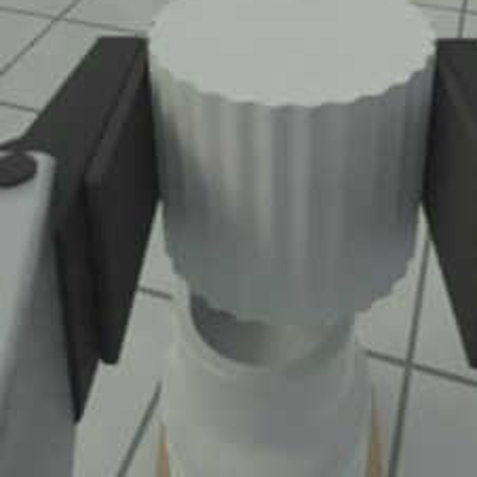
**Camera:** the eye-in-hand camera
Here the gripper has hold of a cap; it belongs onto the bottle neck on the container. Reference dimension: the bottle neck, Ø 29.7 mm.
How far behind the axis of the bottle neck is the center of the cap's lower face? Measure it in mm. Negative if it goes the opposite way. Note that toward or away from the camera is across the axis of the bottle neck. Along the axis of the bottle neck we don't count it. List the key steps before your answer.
Leading end at (289, 222), bottle neck at (264, 293)
Gap along the axis ≈ 21.6 mm
Pushed straight on, it lands at (289, 320)
Its miss has a component of 26.5 px toward the viewer
Scale that way ≈ 5.66 px/mm
Offset = 26.5 / 5.66 = 4.7 mm
So: -4.7
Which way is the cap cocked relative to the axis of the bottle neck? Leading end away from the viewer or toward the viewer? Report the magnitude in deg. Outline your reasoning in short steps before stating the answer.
Leading end at (289, 222)
30 mm back along its center line: (291, 33)
If it were straight, that would be at (289, 47)
The difference has a component of 15.2 px away from the viewer
At about 4.71 px/mm, that's 15.2 / 4.71 = 3.2 mm
Its tail end leans asin(3.2 / 30) = 6° that way, so its leading end points toward the viewer
So: Toward, 6°
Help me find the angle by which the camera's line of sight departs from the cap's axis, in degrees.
48°
